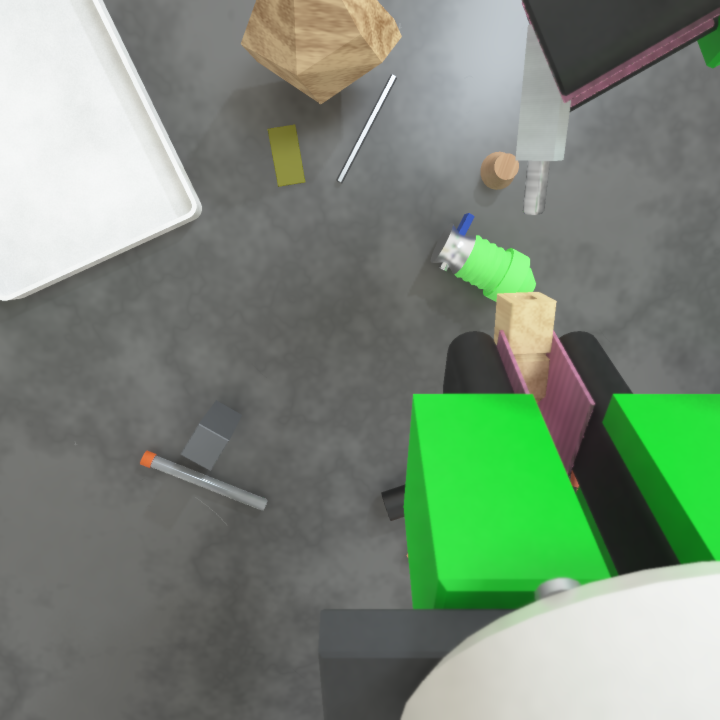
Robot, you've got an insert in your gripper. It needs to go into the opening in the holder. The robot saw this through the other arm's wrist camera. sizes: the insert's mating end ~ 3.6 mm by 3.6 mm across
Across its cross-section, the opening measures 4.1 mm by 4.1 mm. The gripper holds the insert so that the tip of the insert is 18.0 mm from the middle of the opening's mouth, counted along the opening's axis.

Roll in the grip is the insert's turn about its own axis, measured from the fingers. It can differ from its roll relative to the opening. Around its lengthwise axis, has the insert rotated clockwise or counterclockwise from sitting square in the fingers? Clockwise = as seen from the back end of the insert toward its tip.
Clockwise
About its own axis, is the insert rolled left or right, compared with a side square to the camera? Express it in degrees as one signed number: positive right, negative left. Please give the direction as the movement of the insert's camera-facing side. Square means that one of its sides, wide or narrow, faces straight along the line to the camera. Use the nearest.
-29
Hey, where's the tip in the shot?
[533, 213]
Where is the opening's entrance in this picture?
[525, 297]
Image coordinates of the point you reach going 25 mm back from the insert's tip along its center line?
[547, 79]
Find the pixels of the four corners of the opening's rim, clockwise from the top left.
[513, 295], [531, 295], [538, 299], [520, 299]
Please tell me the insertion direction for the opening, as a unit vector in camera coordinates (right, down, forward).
[0.02, 0.94, 0.35]
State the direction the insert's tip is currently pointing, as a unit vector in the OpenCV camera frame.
[0.03, 0.91, 0.41]
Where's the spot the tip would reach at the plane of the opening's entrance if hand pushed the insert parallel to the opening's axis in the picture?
[525, 297]
